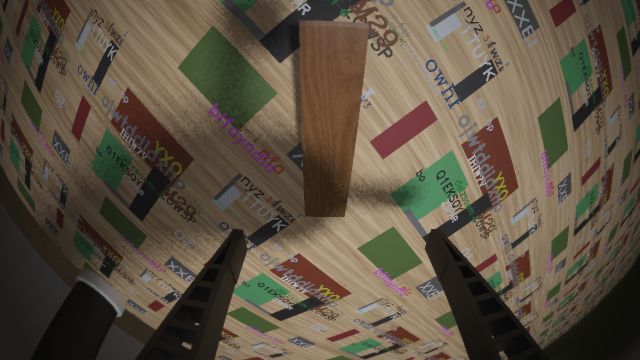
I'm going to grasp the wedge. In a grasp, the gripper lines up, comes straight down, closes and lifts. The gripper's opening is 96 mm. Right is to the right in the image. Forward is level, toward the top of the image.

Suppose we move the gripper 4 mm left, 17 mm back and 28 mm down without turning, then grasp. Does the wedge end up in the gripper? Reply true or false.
false

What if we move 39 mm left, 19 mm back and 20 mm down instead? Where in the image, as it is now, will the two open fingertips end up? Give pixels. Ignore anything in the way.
[202, 236] and [350, 242]
